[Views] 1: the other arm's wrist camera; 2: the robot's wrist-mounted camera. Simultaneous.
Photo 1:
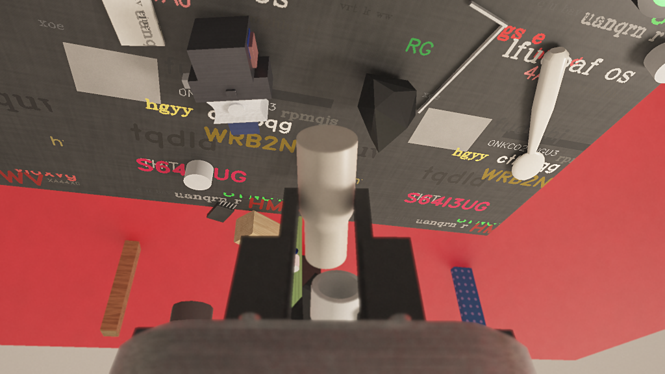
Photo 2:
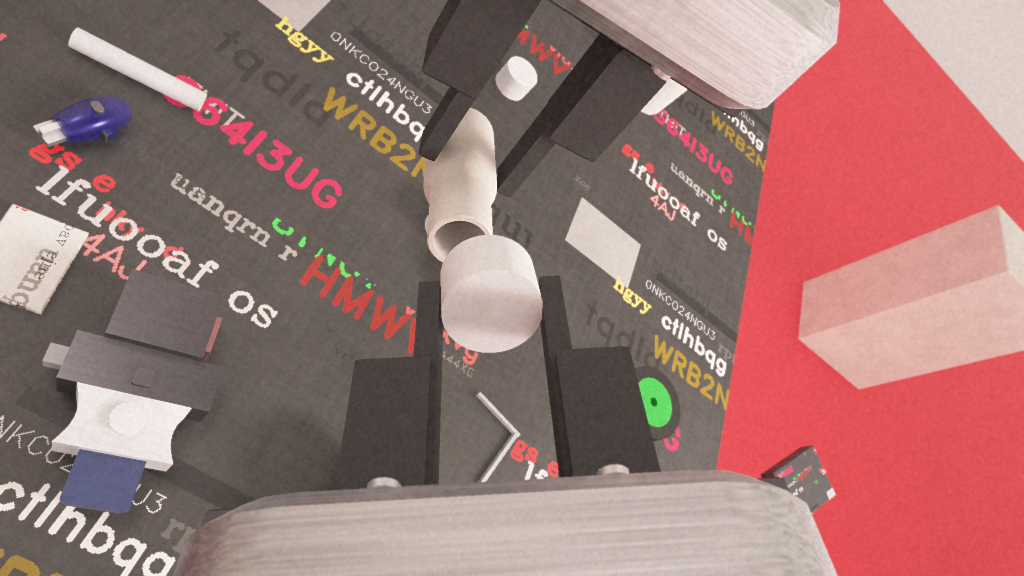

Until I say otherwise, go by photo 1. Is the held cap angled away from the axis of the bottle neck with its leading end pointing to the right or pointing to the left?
Right
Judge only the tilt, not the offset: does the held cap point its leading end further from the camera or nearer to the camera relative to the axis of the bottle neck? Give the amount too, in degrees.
10 degrees further
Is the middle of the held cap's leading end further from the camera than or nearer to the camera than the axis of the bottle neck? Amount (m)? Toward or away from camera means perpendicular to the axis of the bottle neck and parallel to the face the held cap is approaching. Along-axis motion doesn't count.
0.0038 m nearer
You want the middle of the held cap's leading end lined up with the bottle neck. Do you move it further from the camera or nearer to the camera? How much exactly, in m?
0.0038 m further
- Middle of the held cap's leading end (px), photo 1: (338, 285)
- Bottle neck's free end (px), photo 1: (325, 254)
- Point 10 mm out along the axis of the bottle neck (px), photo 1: (325, 272)
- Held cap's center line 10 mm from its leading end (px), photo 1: (336, 303)
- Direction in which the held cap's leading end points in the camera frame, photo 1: [0.06, -0.91, -0.40]
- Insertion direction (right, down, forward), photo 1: [0.02, -0.83, -0.55]
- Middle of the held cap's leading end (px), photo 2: (487, 275)
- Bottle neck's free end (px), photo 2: (460, 242)
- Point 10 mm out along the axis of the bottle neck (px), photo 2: (460, 267)
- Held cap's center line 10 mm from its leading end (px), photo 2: (490, 298)
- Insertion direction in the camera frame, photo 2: [-0.06, -0.68, 0.73]
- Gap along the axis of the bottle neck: 0.0139 m
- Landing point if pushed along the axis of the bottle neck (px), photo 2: (485, 240)
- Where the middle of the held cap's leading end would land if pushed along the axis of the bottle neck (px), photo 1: (339, 261)
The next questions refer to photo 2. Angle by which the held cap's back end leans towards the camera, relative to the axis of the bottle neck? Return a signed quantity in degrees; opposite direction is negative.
10
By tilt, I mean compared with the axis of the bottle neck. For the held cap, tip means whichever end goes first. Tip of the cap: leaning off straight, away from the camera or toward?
Away
